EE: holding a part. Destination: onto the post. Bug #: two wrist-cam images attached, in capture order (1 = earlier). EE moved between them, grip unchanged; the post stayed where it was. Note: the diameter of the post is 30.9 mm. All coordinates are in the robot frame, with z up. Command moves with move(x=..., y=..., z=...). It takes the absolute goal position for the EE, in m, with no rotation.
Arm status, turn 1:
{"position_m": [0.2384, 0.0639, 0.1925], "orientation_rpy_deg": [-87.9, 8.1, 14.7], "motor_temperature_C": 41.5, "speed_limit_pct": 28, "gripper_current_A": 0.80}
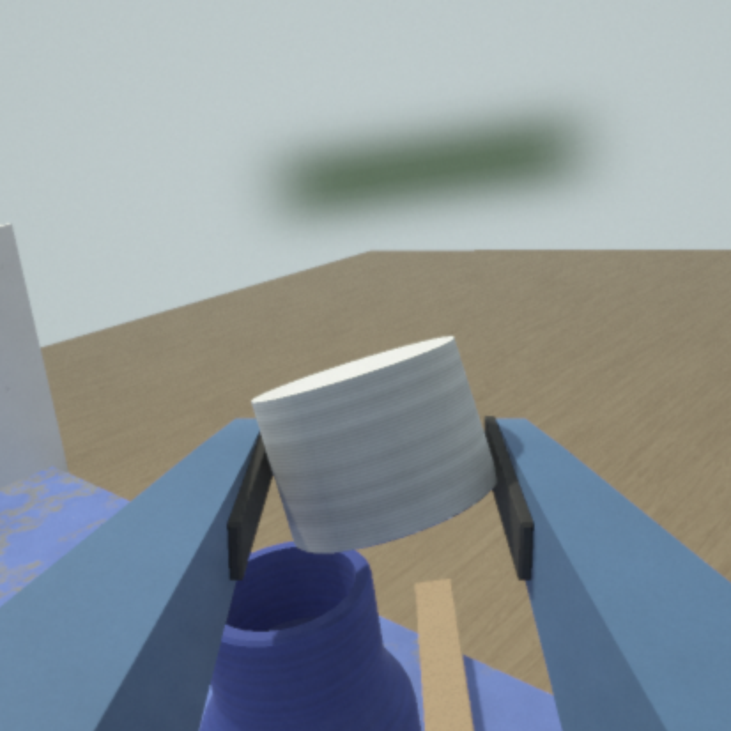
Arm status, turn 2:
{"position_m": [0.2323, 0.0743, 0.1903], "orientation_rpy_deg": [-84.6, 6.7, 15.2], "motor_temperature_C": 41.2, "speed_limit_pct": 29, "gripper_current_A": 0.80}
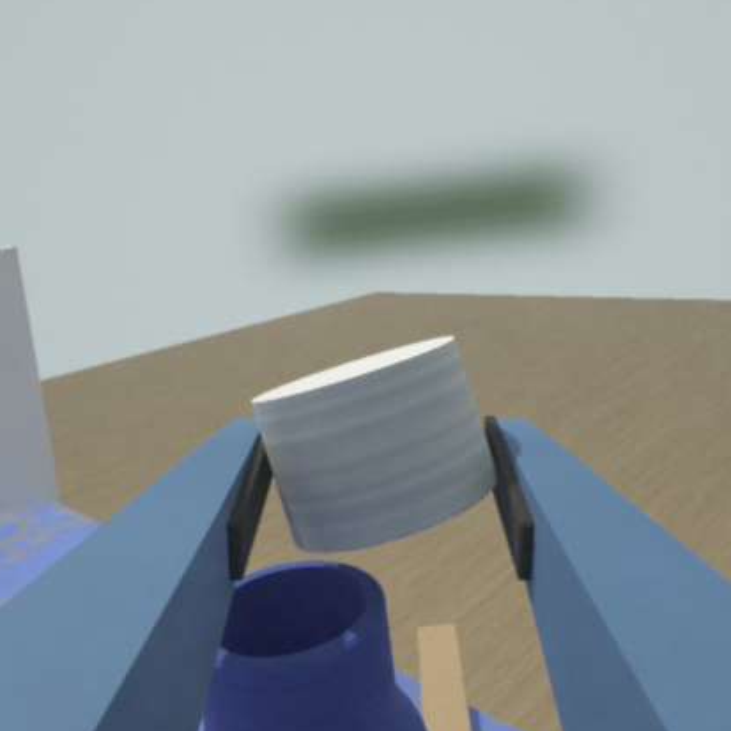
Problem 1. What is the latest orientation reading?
[-84.6, 6.7, 15.2]
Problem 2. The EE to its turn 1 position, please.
move(x=0.2384, y=0.0639, z=0.1925)
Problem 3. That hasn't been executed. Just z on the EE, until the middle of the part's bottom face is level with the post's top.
move(x=0.2323, y=0.0743, z=0.1786)
